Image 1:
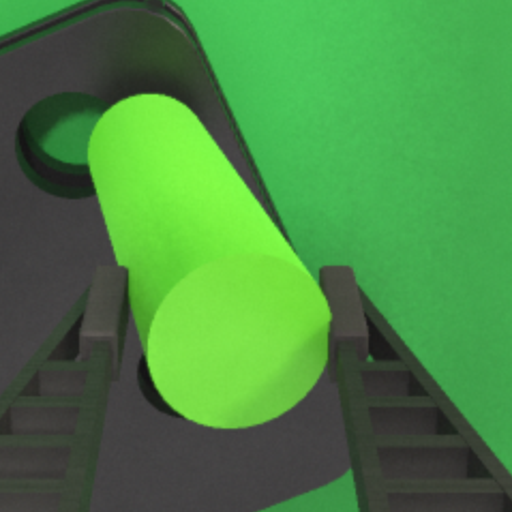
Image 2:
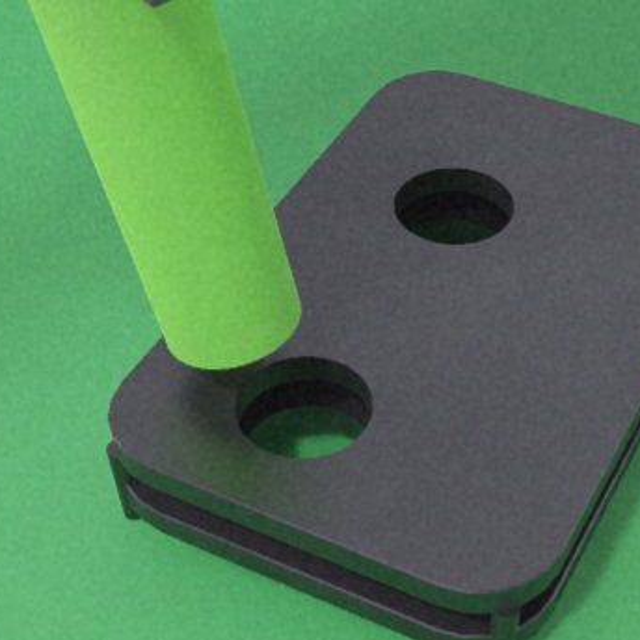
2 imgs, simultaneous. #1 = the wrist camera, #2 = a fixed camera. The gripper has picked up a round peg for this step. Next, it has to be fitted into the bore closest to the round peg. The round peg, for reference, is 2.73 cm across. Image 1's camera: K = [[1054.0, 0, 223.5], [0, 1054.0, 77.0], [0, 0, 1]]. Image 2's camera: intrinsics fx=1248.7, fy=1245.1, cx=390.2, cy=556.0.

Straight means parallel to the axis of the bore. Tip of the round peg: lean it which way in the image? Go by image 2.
Left

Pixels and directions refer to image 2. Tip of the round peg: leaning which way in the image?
Right

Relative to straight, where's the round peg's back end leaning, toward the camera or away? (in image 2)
It's leaning away from the camera.

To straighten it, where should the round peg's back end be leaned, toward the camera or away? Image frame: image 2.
It should be leaned toward the camera.

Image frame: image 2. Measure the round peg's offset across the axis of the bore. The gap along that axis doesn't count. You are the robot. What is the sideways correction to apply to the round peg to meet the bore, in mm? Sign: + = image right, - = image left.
+12 mm

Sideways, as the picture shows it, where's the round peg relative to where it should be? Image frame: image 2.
Too far left

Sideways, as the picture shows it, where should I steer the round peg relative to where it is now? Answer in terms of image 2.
Further right

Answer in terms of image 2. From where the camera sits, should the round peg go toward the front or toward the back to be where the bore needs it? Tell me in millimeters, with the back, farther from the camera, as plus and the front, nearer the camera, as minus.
-14 mm
